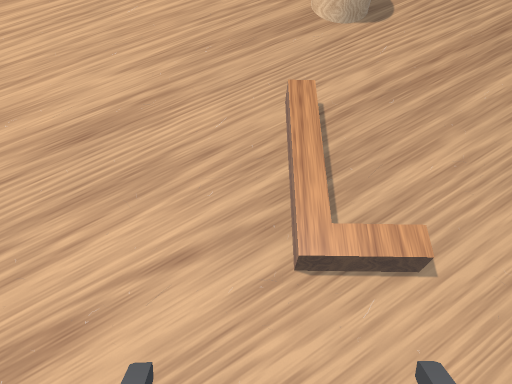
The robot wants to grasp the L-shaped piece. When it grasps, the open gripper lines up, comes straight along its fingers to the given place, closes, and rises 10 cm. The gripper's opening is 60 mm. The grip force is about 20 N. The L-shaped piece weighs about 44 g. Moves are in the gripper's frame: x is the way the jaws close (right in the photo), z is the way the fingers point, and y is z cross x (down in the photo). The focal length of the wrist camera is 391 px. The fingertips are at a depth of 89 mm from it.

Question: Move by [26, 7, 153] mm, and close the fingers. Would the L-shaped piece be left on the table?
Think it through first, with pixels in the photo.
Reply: Open fingertips: [253, 193] and [352, 194]
Their height above the table: 6 mm
Way in: clear.
The fingers overlap it by 26 mm from their tips.
Width at the pads: 18 mm
Once gripped, the pads press on it head-on.
Weight: about 44 g
Center of mass: [323, 186]
The pads can hold that.
Answer: No.

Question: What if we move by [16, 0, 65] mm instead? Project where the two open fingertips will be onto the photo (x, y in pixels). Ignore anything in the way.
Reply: [231, 245] and [385, 246]
